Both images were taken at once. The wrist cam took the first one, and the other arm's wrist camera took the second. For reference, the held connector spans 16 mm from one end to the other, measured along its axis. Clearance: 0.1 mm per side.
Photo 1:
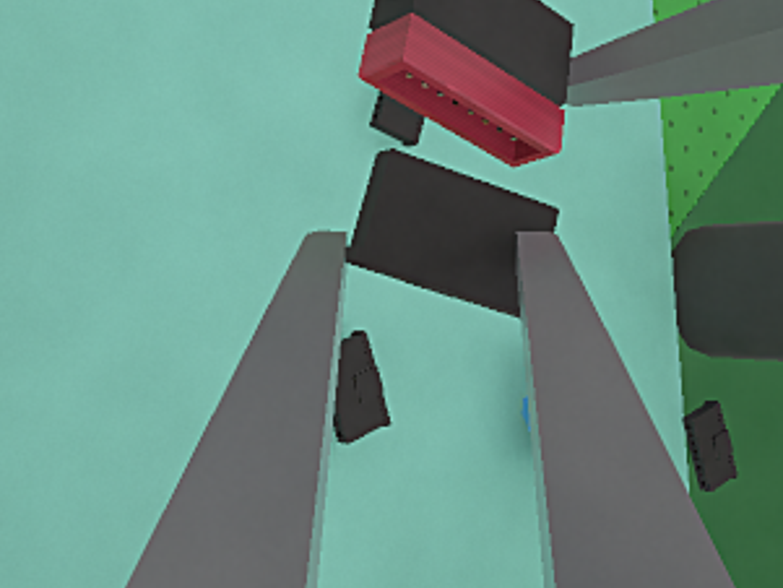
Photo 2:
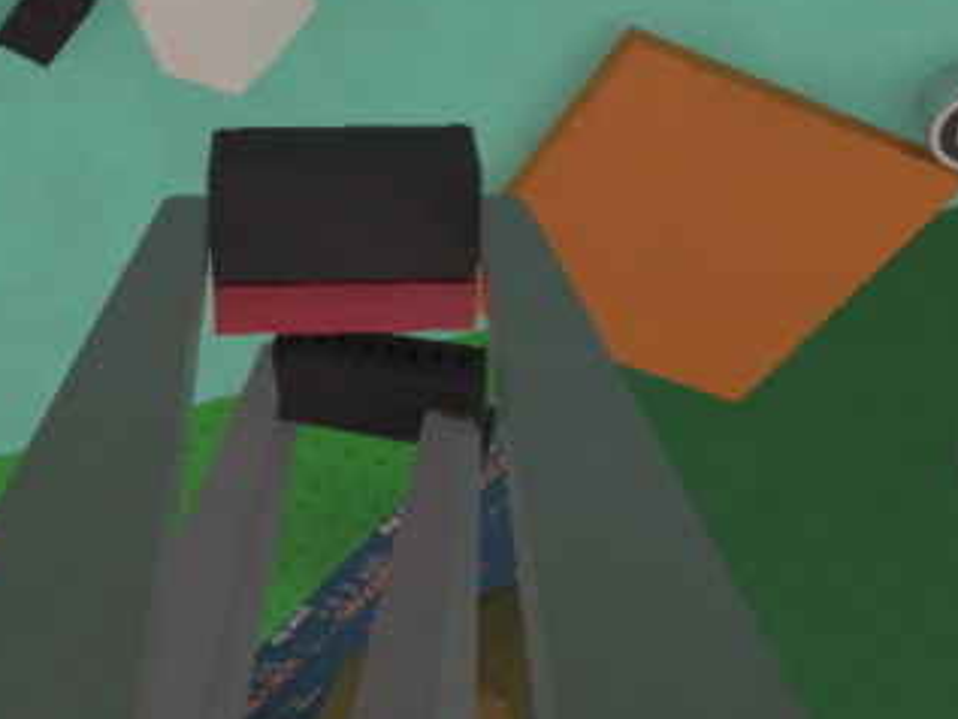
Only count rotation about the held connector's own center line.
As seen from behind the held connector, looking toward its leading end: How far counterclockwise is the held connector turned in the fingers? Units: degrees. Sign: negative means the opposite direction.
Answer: -25

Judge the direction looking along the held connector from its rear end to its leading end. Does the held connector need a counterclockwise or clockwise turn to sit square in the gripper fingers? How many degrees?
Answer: counterclockwise, 25°

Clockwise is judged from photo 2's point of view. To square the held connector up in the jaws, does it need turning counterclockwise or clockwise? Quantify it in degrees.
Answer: clockwise, 25°
